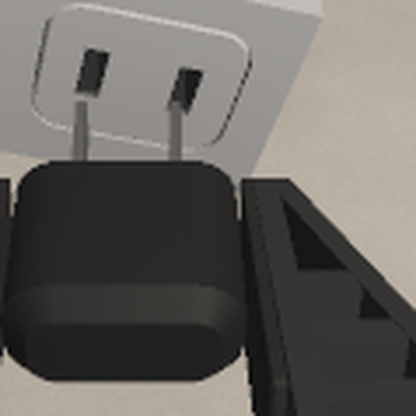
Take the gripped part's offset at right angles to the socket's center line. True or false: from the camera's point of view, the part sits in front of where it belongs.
False
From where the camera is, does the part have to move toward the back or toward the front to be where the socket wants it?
front
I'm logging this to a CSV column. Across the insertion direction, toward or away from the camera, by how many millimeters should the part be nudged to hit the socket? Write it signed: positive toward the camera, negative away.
6
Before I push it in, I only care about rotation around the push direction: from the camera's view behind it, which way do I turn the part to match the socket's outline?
Clockwise
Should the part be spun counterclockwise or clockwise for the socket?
Clockwise
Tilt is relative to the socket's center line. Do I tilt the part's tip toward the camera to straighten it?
Yes.
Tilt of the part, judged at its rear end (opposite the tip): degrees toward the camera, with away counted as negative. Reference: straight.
3°
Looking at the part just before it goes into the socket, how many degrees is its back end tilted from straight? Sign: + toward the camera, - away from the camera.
+3°
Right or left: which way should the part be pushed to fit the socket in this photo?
It should be pushed to the right.
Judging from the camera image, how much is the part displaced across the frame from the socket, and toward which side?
1 mm toward the left
